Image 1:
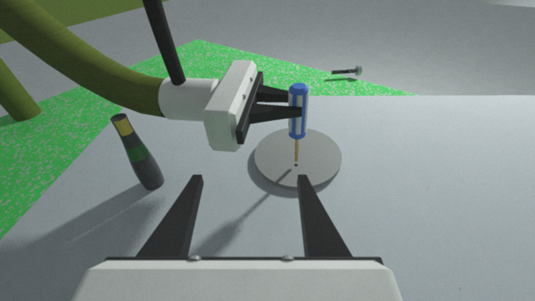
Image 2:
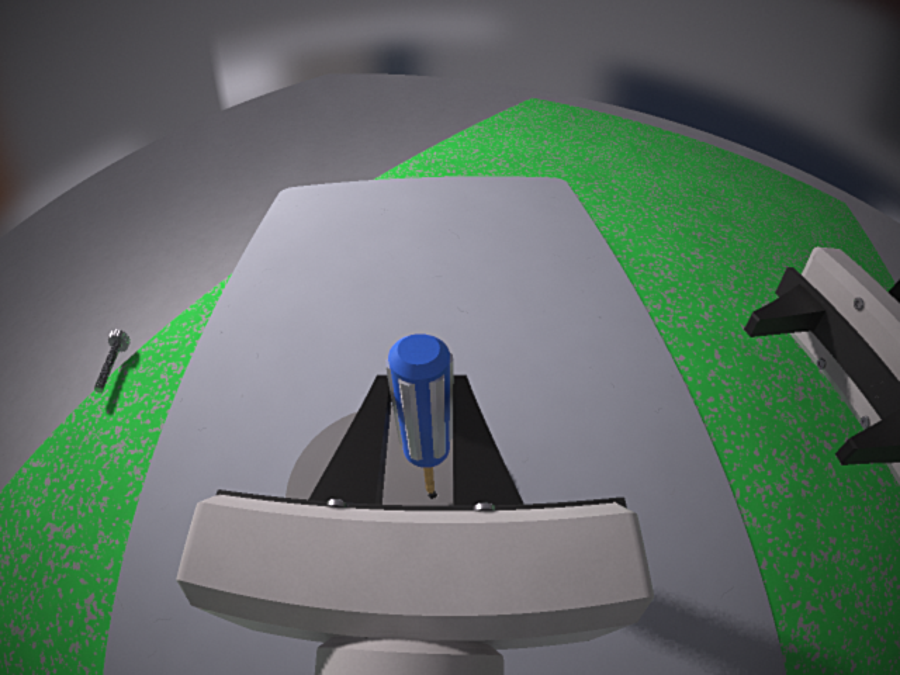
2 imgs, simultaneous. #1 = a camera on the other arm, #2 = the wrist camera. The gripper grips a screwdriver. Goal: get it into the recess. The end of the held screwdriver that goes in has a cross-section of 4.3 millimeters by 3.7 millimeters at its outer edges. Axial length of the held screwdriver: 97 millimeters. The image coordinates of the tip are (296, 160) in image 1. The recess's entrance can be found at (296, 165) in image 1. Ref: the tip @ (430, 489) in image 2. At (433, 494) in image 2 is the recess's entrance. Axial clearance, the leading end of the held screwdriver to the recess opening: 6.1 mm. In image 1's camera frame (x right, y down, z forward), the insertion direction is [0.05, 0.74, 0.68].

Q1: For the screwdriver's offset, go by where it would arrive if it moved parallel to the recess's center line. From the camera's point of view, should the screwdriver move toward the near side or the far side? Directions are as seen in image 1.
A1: Toward the near side.

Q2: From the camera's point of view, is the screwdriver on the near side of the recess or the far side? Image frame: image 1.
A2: The far side.

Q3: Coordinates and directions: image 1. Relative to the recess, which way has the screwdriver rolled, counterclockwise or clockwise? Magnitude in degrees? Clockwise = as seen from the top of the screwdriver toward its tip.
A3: Unclear from this view: probably between 26 degrees clockwise and 16 degrees counterclockwise. A closer look or another angle would help.

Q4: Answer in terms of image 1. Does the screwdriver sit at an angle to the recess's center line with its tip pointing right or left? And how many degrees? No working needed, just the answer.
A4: 0 degrees

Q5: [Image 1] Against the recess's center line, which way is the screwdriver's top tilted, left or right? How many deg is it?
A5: 0 degrees
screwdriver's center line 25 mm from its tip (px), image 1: (296, 144)
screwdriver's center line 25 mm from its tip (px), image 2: (428, 465)
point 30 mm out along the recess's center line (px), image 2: (430, 466)
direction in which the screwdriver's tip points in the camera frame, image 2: [0.00, 0.71, 0.71]
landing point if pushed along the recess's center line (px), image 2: (430, 494)
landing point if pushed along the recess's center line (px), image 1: (296, 164)
